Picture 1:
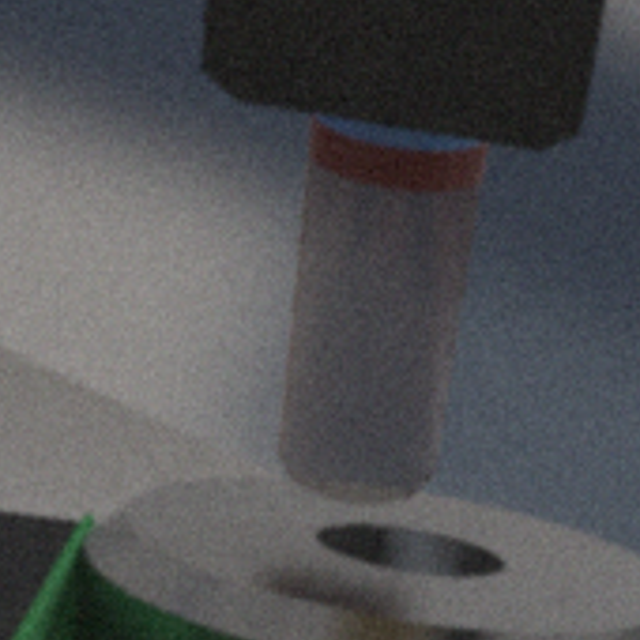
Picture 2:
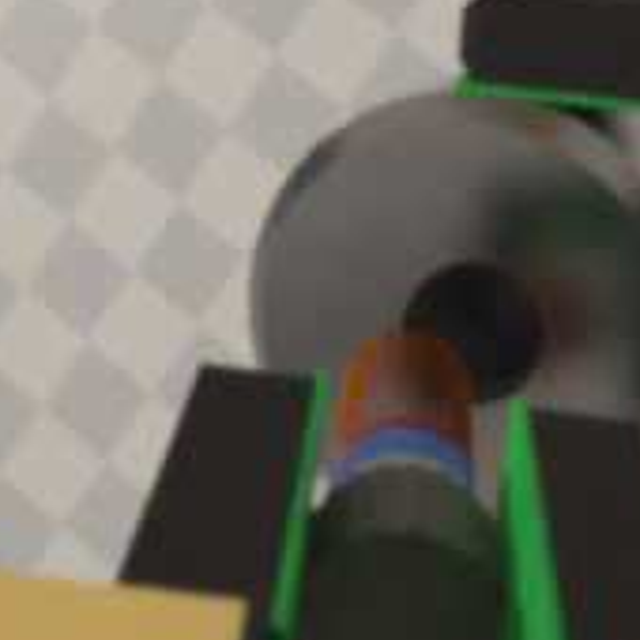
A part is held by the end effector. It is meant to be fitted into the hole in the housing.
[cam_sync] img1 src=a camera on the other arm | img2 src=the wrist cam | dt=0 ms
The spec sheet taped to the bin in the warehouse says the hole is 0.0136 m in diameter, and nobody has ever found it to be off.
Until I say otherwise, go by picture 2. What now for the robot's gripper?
Tilt the part's rear end 17° left and 3° toward the top of the picture, pivoting on its tip. Shift the part 5.1 mm right and 4.2 mm toward the top of the picture. Then guide it straight in.
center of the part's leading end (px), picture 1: [355, 469]
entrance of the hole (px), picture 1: [410, 549]
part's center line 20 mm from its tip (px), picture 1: [390, 204]
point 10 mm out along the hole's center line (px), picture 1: [433, 410]
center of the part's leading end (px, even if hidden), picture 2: [406, 386]
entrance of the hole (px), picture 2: [472, 333]
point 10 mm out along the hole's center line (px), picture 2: [442, 363]
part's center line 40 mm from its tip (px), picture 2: [399, 581]
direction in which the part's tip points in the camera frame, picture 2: [-0.01, -0.33, 0.95]
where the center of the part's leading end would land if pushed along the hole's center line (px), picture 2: [420, 373]
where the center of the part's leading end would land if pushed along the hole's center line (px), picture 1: [346, 524]
